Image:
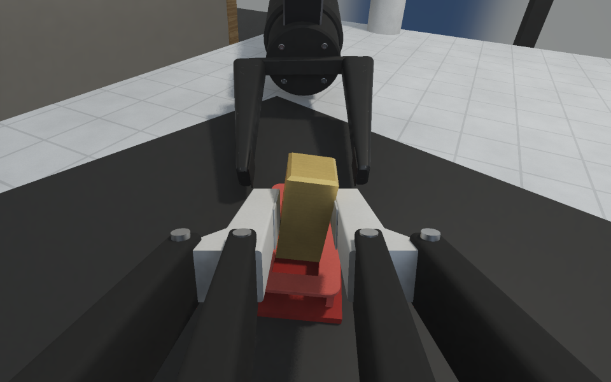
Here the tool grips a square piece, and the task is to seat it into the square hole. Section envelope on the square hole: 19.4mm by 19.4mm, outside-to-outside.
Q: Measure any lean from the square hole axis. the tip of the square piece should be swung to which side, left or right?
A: right

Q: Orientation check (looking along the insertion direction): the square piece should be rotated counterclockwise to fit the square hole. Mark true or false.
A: False

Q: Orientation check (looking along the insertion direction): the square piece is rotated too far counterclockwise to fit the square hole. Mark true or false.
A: True

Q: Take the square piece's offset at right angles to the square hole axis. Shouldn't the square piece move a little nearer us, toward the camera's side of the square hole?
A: No
